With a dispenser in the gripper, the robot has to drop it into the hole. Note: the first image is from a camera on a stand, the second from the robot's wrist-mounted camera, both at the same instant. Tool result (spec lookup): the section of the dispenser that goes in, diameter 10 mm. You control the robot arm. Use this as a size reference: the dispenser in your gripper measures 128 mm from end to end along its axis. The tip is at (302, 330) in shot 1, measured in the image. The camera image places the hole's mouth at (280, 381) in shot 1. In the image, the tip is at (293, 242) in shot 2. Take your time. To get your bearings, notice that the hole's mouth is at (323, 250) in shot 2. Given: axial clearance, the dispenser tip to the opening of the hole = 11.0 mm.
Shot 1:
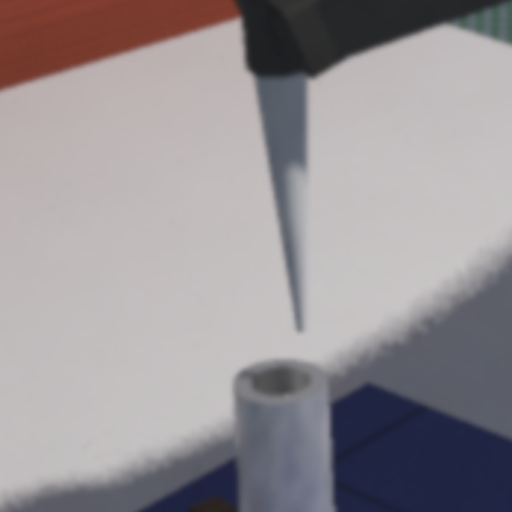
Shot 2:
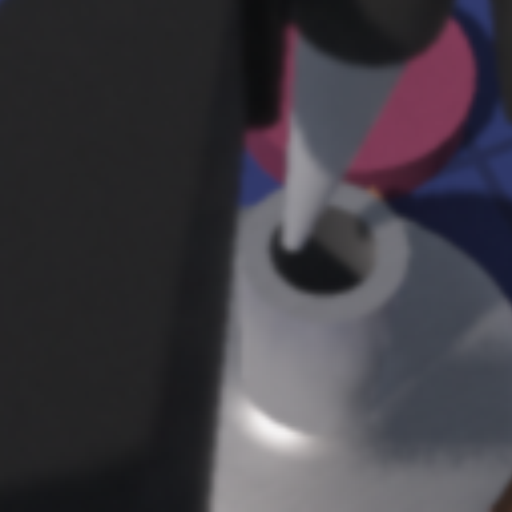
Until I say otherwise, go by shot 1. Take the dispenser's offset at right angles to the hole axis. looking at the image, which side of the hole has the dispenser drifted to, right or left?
right
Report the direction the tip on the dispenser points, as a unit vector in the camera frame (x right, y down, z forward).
[0.07, 0.97, 0.21]
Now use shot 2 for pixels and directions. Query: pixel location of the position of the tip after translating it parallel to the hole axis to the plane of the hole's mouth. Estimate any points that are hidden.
(291, 277)
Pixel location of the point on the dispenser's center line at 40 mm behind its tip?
(347, 66)
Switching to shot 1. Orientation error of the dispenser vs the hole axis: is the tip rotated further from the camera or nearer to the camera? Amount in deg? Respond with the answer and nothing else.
nearer, 5 deg
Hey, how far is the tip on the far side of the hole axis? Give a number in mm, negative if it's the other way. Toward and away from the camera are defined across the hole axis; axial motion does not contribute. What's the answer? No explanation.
-1.7
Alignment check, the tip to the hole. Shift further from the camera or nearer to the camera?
further
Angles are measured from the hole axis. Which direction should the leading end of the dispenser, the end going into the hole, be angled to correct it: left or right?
left
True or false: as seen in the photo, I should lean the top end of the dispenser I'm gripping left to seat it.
False
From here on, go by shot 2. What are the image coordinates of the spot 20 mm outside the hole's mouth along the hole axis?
(330, 179)
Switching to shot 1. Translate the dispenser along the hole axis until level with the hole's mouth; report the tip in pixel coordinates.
(304, 384)
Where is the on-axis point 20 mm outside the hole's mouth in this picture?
(275, 283)
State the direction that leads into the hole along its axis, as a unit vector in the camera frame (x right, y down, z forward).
[0.03, 0.96, 0.29]
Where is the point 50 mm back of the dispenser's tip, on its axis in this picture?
(280, 71)
